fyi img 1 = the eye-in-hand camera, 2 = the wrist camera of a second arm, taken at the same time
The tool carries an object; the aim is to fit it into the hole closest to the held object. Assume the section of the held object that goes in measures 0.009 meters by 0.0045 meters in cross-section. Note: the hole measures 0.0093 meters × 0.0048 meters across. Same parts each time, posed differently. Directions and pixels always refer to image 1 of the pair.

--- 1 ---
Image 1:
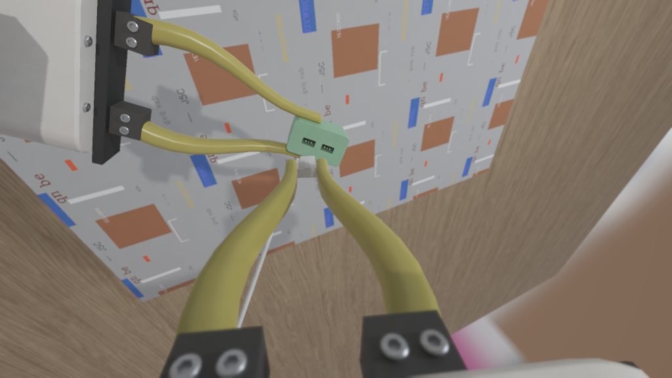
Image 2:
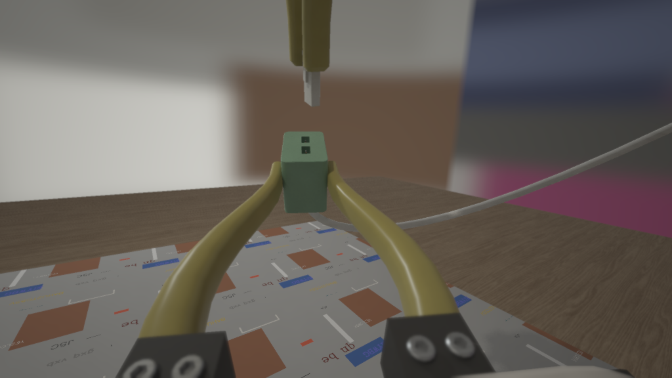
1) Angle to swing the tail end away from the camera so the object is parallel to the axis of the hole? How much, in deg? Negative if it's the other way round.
1

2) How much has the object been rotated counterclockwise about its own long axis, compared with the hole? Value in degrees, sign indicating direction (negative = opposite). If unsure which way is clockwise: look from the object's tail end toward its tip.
21

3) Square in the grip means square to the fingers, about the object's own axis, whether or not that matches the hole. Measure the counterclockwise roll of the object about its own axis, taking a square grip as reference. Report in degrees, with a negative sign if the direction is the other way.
0

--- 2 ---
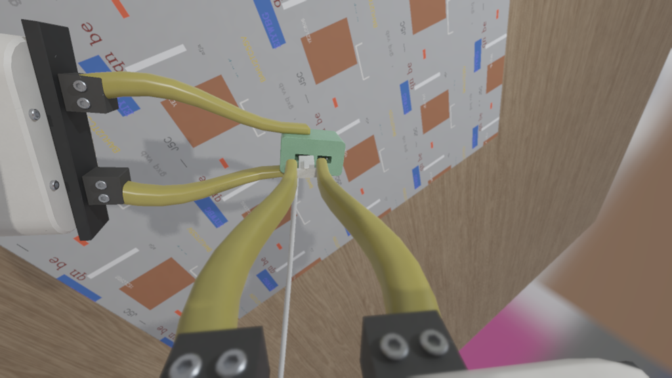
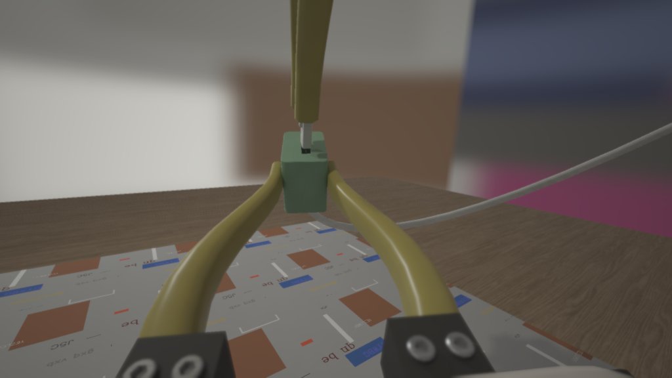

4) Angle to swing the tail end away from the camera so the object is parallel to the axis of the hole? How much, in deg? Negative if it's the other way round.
-3

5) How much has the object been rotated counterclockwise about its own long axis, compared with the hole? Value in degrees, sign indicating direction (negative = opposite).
7

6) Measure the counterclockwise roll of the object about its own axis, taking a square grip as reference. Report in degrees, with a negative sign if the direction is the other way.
0

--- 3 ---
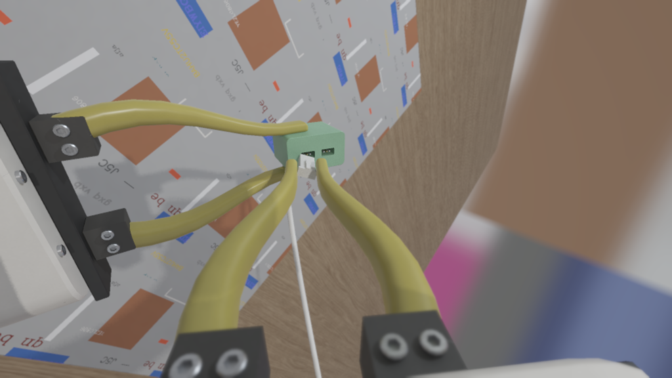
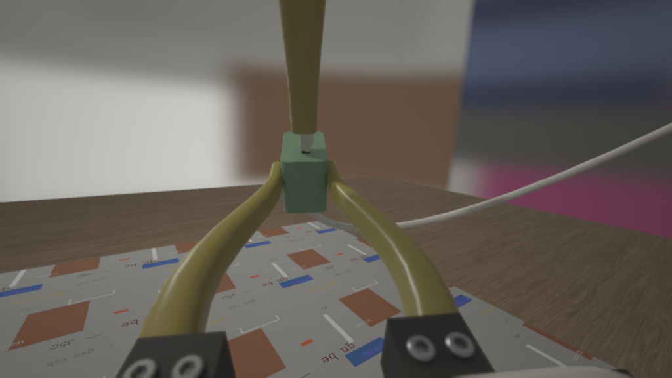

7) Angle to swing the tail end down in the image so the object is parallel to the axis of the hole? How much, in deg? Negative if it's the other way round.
0

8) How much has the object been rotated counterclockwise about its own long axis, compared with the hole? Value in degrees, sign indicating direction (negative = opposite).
-18

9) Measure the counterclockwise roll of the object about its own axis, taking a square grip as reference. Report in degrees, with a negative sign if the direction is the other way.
-18

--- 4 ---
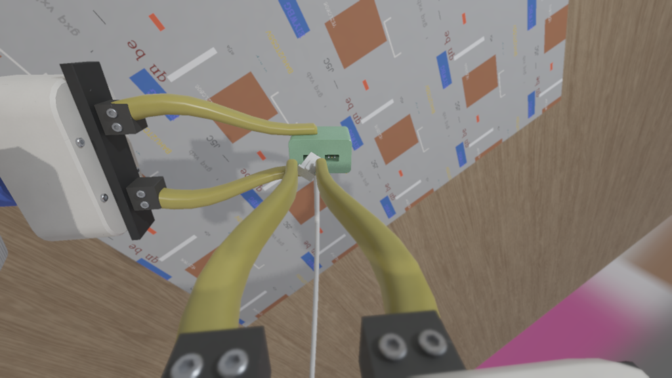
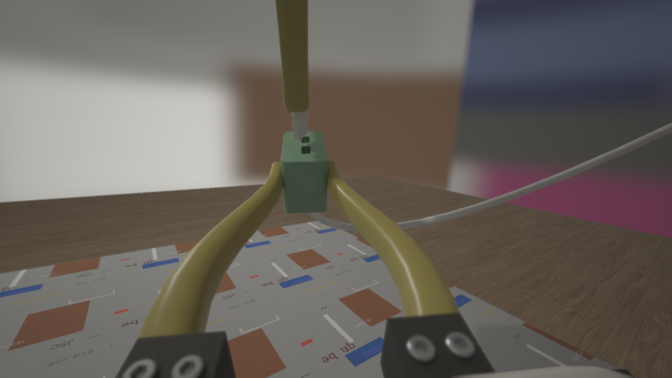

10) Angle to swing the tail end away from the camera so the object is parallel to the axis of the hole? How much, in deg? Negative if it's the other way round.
-3

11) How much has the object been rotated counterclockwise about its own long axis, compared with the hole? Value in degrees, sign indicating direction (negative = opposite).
-29

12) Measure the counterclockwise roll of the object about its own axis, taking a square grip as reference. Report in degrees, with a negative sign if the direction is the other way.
-29

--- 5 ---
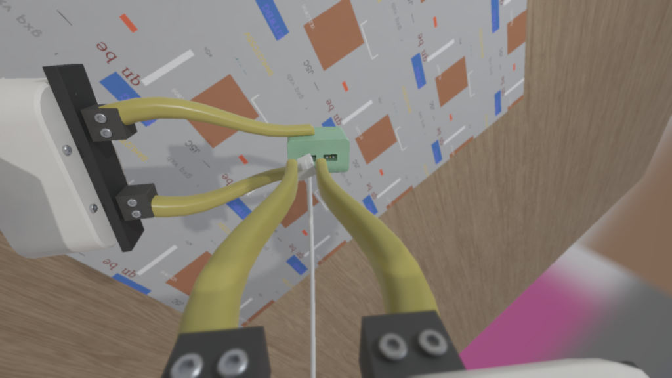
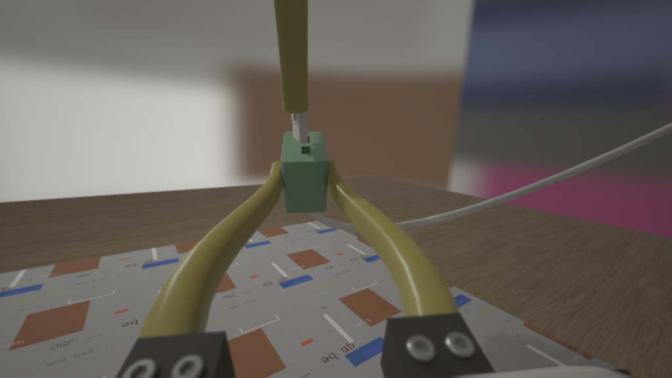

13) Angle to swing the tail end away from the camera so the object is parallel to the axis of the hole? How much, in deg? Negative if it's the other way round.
0

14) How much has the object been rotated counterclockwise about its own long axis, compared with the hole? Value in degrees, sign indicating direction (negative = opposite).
23

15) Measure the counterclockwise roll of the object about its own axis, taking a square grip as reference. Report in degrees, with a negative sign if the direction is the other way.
23
